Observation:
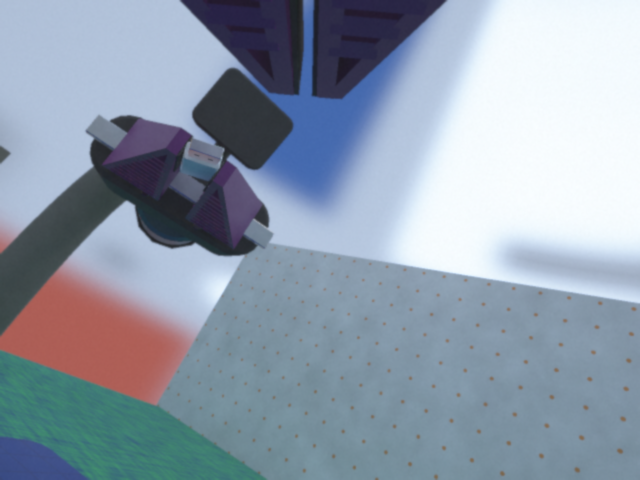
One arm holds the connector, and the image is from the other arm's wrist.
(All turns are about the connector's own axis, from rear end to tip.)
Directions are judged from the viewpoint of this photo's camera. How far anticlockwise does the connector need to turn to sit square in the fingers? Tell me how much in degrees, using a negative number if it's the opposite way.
-18

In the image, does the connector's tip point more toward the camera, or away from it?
Toward
